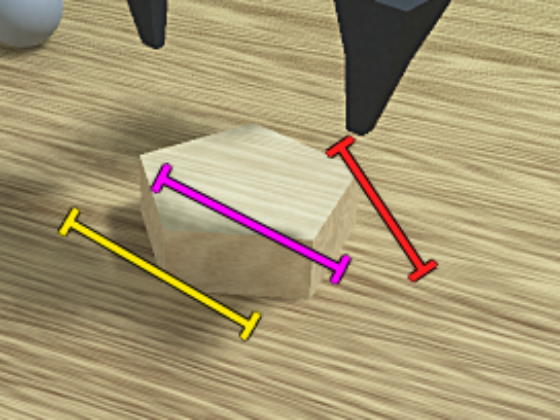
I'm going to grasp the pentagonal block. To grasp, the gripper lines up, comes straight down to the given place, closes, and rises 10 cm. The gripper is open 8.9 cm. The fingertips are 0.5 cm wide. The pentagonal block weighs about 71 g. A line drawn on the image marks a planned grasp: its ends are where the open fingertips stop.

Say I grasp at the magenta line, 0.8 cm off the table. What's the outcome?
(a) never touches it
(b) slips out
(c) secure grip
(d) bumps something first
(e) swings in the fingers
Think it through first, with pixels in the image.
Open fingertips: (161, 178) and (340, 269)
Way in: clear.
The fingers overlap it by 1.8 cm from their tips.
Width at the pads: 7.7 cm
Once gripped, the pads press on it about 20° from head-on.
Weight: about 71 g
Center of mass: (245, 209), 0.1 cm horizontally from the middle of where it's gripped
The pads can hold that.
Answer: c
